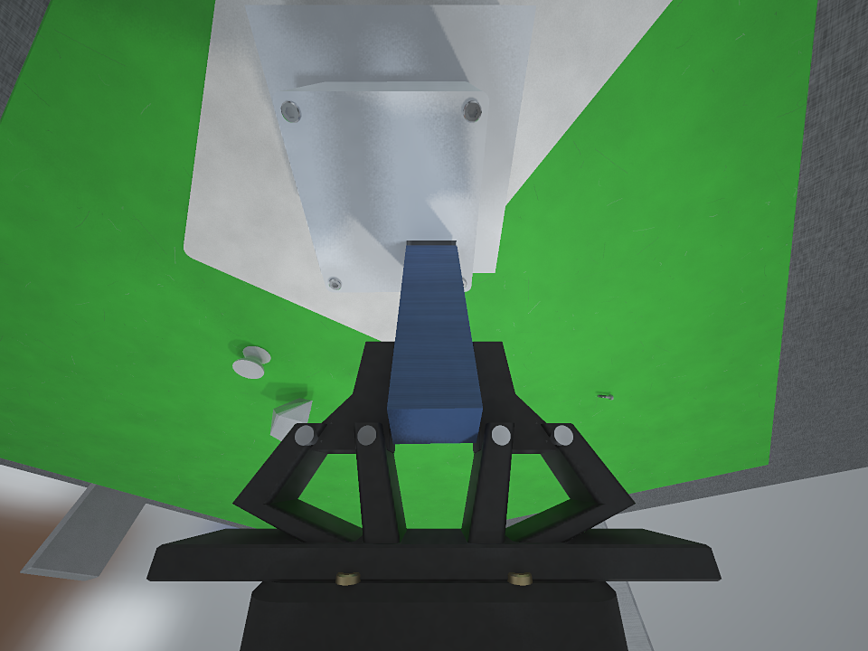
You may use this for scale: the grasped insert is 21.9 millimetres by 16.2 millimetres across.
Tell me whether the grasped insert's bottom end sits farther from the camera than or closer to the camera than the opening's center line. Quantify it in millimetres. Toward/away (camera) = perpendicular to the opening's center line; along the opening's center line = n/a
closer, 0.1 mm
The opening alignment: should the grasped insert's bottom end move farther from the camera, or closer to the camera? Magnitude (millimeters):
farther, 0.1 mm
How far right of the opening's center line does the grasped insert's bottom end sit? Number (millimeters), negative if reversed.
0.1
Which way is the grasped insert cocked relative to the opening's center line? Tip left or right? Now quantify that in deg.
0°
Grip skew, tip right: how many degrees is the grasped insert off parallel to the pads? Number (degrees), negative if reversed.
-1
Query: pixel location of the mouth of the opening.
(431, 257)
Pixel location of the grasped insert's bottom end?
(431, 262)
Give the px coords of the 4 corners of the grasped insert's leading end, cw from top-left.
(406, 245), (457, 245), (455, 277), (408, 277)
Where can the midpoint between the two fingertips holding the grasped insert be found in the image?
(434, 350)
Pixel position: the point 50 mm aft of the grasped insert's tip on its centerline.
(433, 339)
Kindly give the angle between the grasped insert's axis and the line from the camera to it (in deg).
29°
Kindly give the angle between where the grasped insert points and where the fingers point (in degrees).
22°
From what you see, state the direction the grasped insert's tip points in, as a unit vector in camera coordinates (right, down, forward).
[-0.02, -0.66, 0.75]
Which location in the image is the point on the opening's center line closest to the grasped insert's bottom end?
(431, 262)
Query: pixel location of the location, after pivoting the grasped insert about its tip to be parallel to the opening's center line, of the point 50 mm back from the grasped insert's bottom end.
(432, 340)
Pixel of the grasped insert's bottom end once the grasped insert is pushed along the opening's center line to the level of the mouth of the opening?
(431, 257)
